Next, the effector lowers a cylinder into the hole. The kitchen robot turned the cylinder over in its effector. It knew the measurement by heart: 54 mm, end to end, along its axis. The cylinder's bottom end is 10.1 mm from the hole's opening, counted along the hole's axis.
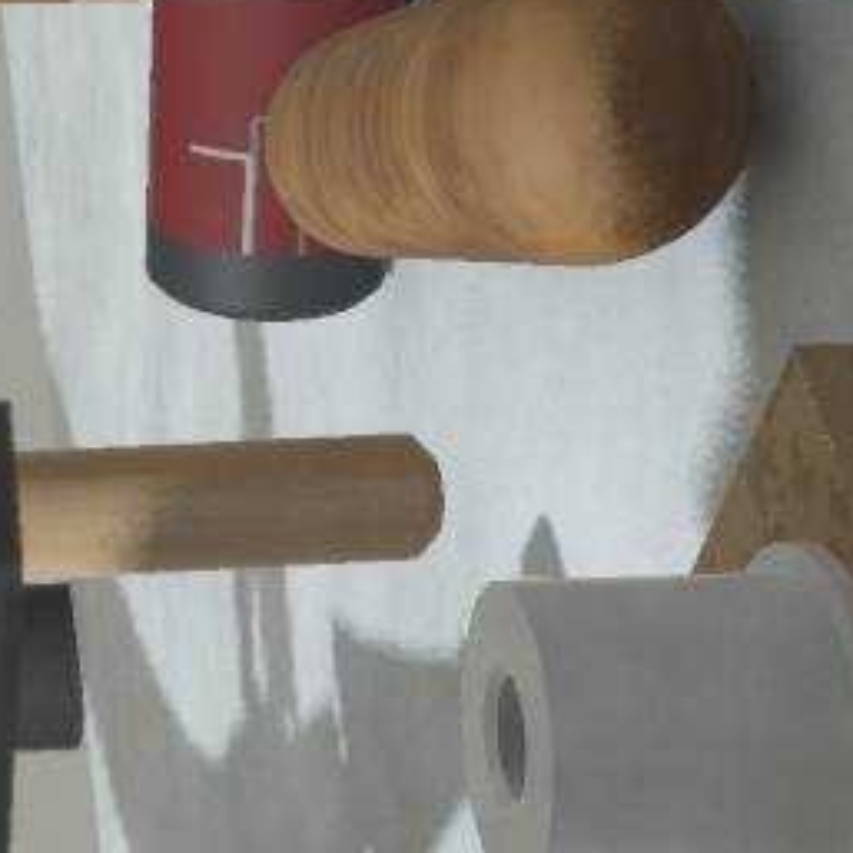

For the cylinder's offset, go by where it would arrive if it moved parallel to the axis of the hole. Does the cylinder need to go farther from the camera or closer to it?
Farther from the camera, by 23.2 mm.
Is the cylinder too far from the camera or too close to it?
Too close to the camera, by 23.2 mm.
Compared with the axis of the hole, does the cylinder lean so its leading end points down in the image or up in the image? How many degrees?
1.2° up
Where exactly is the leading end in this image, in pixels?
[430, 495]
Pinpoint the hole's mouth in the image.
[503, 737]
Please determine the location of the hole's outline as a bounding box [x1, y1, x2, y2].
[486, 675, 522, 800]
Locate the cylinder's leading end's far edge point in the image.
[418, 498]
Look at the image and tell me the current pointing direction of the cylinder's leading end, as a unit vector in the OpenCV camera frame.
[1.00, -0.05, 0.07]
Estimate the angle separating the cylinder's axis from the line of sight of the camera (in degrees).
72.8
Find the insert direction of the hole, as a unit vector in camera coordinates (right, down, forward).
[1.00, -0.03, 0.03]
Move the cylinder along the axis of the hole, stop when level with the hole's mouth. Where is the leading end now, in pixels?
[599, 489]
